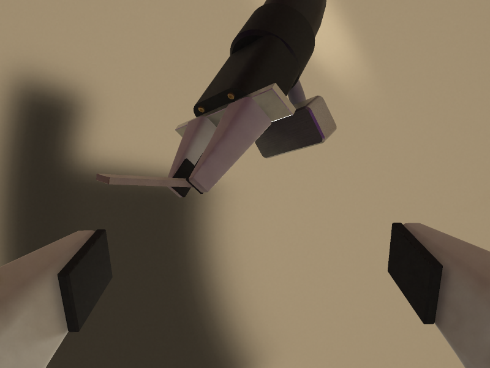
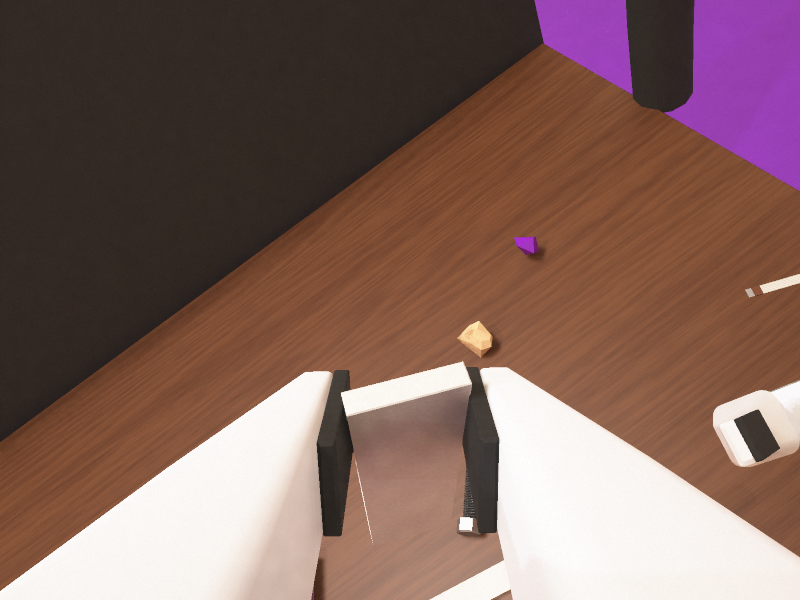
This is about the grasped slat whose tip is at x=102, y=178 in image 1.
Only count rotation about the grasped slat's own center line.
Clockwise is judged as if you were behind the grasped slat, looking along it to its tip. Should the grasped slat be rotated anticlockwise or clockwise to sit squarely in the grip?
clockwise

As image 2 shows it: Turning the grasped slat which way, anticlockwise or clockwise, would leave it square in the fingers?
clockwise
